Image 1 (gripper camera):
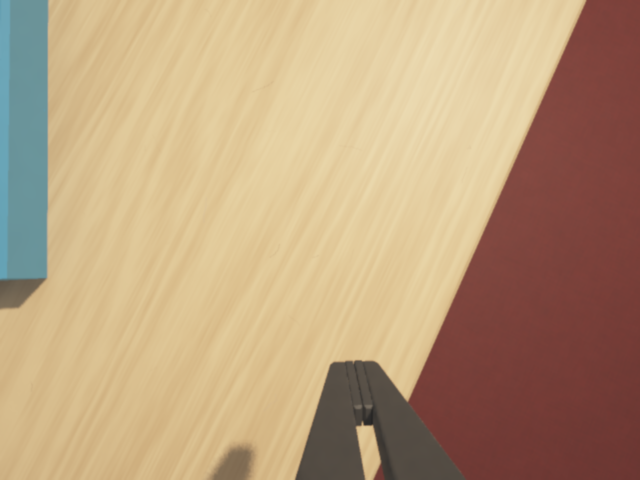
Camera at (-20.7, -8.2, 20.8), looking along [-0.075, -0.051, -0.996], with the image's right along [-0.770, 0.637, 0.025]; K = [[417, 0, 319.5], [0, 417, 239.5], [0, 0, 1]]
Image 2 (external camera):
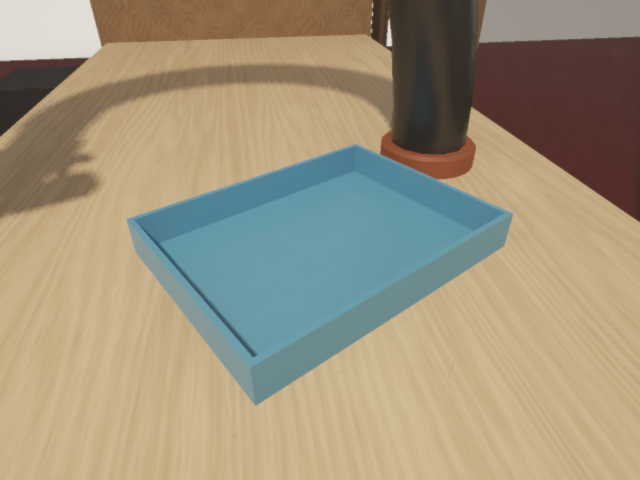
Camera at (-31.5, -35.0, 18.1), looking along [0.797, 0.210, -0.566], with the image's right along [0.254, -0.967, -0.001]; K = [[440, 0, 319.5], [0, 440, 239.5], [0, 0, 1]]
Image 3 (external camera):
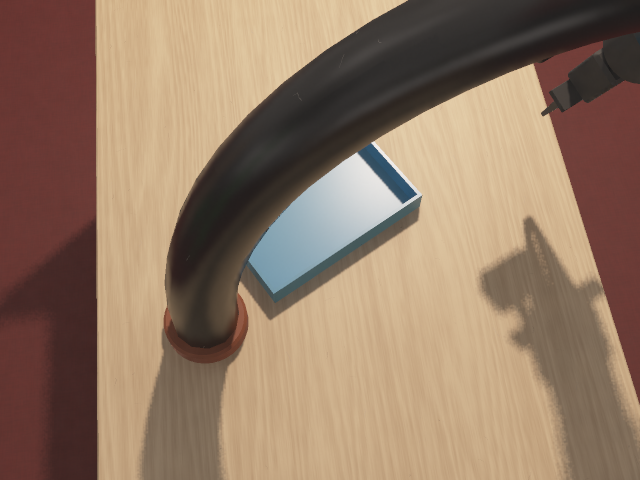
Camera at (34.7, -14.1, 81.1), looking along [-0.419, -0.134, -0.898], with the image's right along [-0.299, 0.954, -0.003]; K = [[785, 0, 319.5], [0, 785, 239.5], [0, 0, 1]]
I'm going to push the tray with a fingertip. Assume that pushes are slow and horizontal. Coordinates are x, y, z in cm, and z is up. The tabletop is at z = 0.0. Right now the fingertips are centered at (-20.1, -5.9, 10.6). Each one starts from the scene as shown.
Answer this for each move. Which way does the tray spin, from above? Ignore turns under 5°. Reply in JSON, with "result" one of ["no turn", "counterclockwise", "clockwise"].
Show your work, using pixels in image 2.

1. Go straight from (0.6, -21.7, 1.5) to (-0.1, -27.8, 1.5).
Center of mass: (321, 241)
Path: (264, 171) to (331, 184)
Looking along the push, its line passes 6.9 cm left of the center of mass.
Pushing on the left turns it clockwise.
Answer: {"result": "clockwise"}

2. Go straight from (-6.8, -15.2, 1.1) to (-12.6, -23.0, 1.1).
Center of mass: (321, 241)
Path: (149, 208) to (209, 270)
Looking along the push, its line passes 7.8 cm right of the center of mass.
Pushing on the right turns it counterclockwise.
Answer: {"result": "counterclockwise"}
